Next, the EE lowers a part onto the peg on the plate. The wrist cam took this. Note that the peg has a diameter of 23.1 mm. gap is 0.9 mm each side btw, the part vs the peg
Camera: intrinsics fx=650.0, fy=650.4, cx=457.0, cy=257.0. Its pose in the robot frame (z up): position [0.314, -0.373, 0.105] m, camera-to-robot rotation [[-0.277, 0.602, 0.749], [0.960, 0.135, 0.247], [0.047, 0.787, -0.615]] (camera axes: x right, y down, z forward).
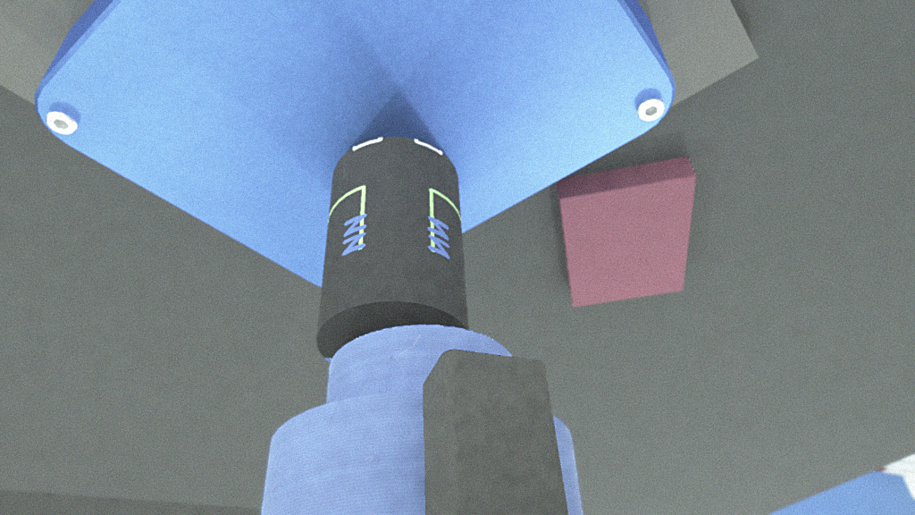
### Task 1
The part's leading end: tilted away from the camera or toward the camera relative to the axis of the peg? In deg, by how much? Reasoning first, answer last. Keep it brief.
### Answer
If it were straight, the part would be seen about 62° from end-on
It's seen about 64° from end-on
Its tail end leans 64 - 62 = 2° away from the camera, so its leading end points toward the camera
So: Toward, 2°
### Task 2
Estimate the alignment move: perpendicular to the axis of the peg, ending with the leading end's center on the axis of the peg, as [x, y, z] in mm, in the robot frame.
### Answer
[-0.5, -4.6, 0.0]
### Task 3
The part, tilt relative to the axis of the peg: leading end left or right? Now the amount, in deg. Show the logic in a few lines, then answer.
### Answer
Leading end at (422, 369)
20 mm back along its center line: (423, 507)
If it were straight, that would be at (424, 505)
The difference has a component of 1.6 px left
At about 7.57 px/mm, that's 1.6 / 7.57 = 0.2 mm
Its tail end leans asin(0.2 / 20) = 1° that way, so its leading end points right
So: Right, 1°
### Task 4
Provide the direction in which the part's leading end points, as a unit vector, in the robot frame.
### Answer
[-0.04, 0.00, -1.00]
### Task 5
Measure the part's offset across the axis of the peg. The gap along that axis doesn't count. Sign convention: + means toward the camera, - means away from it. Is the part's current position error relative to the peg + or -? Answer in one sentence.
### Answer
The error is -.
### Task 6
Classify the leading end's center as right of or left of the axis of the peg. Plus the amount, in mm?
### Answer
Right, 4.4 mm
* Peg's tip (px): (393, 344)
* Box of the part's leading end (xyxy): [330, 323, 514, 406]
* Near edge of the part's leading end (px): (424, 323)
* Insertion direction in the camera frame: [-0.05, -0.79, 0.62]
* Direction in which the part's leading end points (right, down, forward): [-0.03, -0.81, 0.59]
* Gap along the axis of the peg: 3.6 mm
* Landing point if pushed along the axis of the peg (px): (422, 348)
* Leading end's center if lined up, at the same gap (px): (393, 365)
